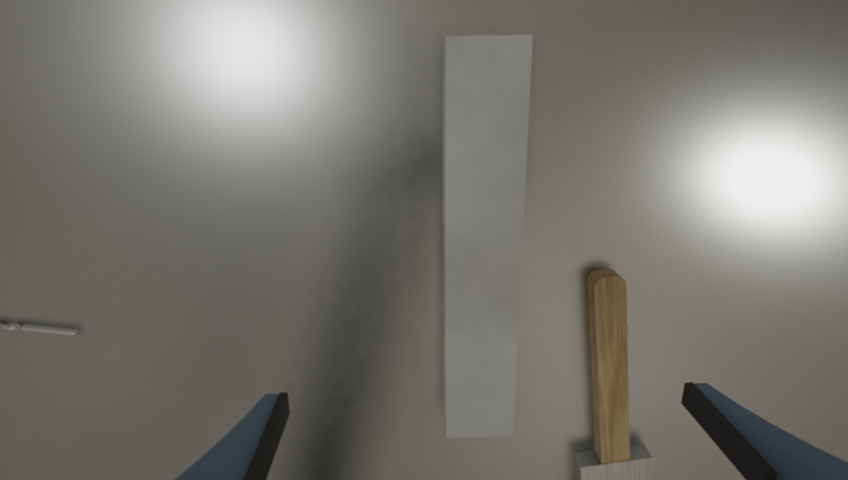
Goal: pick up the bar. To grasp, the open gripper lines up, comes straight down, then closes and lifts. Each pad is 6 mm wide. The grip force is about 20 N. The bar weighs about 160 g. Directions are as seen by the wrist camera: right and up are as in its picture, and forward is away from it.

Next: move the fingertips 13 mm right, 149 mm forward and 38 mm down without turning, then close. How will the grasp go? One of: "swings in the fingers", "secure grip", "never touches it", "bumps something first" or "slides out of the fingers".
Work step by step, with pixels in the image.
Open fingertips: (386, 382) and (566, 378)
Their height above the table: 30 mm
Way in: clear.
Between the pads: nothing. They close 11 mm short of it.
Answer: never touches it
